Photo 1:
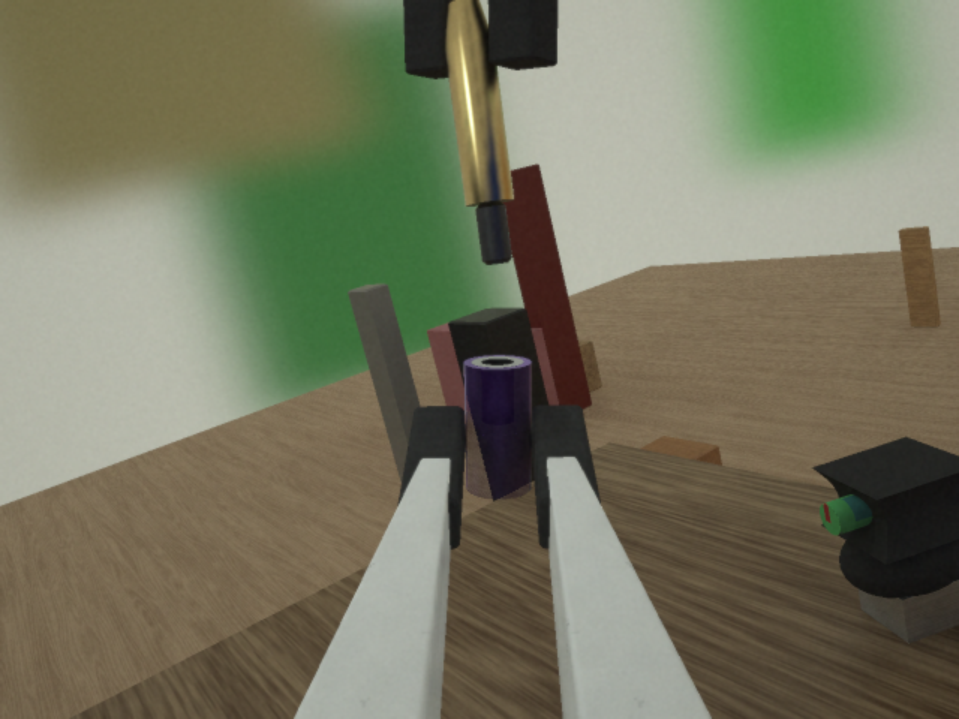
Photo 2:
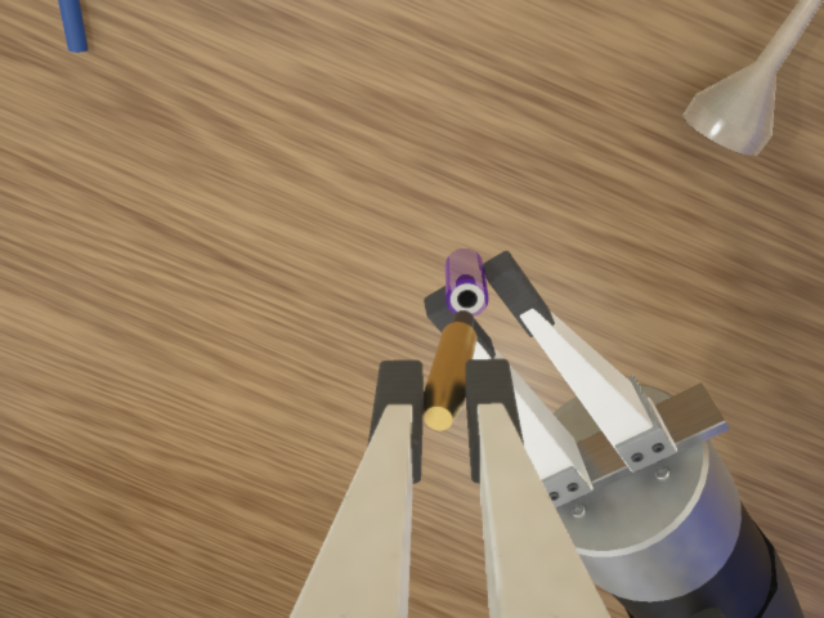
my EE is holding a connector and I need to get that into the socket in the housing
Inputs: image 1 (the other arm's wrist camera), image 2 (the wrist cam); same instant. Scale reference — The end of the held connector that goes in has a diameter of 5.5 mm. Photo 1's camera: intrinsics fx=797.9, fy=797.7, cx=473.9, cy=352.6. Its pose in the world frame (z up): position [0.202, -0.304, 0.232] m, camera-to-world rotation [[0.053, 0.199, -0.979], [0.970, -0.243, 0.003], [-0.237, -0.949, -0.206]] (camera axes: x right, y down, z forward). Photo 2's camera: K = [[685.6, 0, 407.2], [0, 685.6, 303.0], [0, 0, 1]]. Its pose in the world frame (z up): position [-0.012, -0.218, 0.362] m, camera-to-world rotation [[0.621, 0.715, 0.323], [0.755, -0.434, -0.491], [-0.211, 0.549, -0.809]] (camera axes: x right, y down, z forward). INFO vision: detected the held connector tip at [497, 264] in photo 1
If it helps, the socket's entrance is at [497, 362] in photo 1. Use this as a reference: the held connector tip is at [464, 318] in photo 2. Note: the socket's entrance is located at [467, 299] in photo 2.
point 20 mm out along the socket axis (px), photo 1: [496, 251]
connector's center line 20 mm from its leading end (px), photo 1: [483, 152]
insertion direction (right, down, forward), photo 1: [0.02, 0.98, 0.20]
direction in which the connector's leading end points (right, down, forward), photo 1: [0.13, 0.99, 0.11]
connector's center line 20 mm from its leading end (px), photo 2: [454, 355]
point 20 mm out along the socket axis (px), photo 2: [470, 332]
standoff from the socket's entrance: 17.5 mm
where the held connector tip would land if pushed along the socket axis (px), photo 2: [461, 289]
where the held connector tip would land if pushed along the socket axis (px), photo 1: [498, 358]
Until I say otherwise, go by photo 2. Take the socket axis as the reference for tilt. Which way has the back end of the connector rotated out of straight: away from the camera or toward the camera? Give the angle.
Toward the camera, 2°
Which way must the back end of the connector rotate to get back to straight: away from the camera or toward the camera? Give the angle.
Away from the camera, 2°
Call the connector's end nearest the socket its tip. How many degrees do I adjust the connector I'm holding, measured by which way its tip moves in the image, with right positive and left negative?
-8°
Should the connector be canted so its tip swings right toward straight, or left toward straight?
Left
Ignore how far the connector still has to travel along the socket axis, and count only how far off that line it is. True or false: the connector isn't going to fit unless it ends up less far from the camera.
False
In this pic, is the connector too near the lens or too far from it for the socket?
Too near
